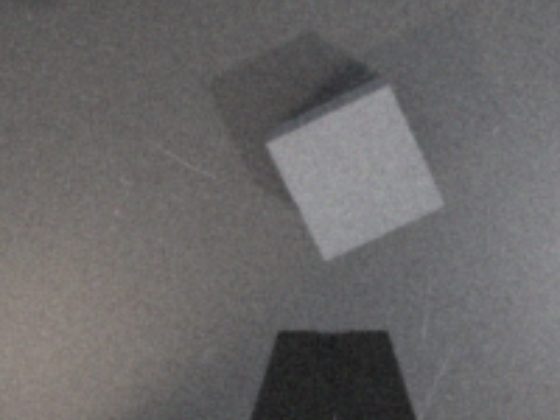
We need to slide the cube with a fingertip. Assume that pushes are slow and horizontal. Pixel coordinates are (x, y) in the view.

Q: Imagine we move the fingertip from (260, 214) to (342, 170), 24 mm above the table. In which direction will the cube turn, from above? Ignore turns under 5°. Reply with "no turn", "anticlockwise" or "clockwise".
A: no turn
